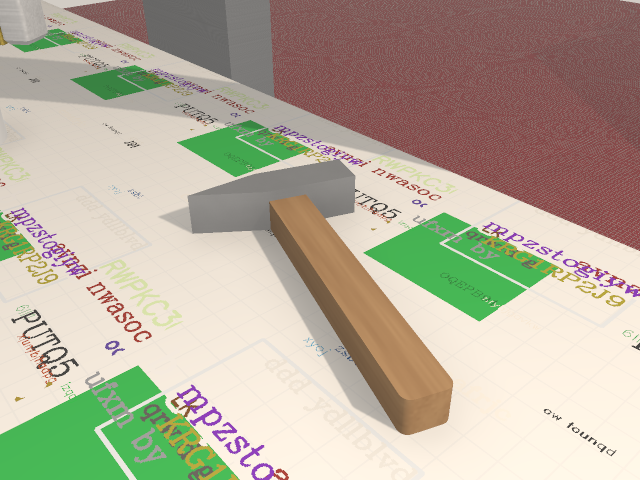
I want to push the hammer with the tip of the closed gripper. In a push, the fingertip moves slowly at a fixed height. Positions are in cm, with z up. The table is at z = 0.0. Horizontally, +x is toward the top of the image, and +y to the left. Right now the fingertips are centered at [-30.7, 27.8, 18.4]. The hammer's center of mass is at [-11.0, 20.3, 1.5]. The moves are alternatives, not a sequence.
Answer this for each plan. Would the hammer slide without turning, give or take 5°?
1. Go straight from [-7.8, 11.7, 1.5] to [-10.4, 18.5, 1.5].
Yes.
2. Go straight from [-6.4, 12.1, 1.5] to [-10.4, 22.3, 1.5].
No.
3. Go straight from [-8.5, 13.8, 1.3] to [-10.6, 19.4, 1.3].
Yes.
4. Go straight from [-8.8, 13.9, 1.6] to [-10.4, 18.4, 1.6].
Yes.
